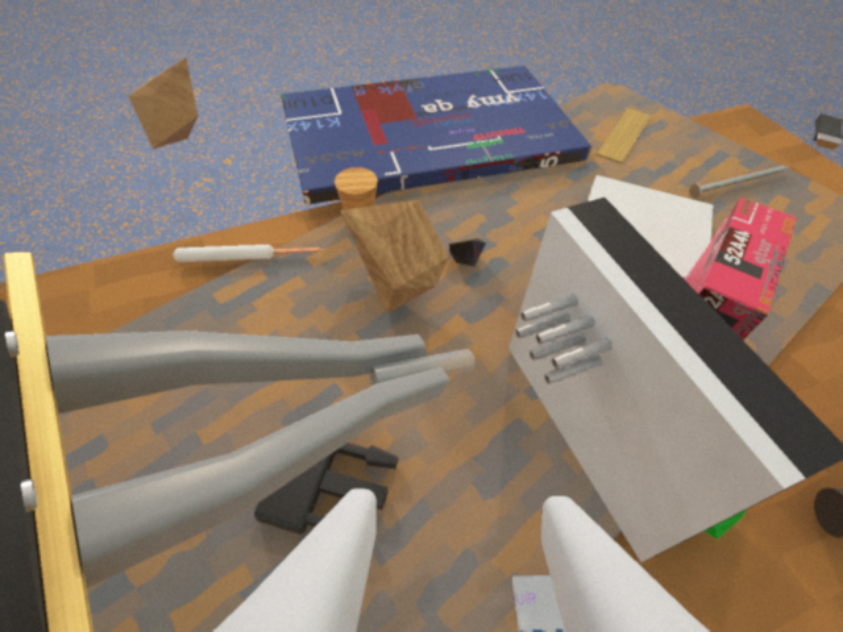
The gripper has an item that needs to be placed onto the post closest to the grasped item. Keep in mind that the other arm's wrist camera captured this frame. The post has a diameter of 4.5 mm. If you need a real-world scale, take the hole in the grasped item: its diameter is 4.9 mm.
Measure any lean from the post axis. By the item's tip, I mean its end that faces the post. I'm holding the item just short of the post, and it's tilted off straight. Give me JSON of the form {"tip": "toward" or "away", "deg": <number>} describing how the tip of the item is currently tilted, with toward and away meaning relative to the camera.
{"tip": "away", "deg": 12.8}
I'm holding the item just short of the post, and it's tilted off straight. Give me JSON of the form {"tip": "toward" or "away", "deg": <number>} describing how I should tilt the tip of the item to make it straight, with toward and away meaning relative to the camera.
{"tip": "toward", "deg": 12.8}
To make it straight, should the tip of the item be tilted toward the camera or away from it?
The tip should be tilted 12.8° toward the camera.
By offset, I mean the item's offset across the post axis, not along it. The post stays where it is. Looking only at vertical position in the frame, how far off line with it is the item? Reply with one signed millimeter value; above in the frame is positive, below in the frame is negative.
-3.1 mm
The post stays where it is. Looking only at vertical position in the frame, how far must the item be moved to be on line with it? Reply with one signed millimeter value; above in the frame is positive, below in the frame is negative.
+3.1 mm
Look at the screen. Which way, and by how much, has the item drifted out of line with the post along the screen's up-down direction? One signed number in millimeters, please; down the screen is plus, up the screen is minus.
+3.1 mm
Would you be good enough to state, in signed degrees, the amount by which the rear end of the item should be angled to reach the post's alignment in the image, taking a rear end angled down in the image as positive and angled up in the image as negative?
+7.0°
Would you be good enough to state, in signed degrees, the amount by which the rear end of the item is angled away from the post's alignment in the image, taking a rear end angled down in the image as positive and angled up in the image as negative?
-7.0°
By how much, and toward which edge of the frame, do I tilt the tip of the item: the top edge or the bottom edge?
7.0° toward the top edge
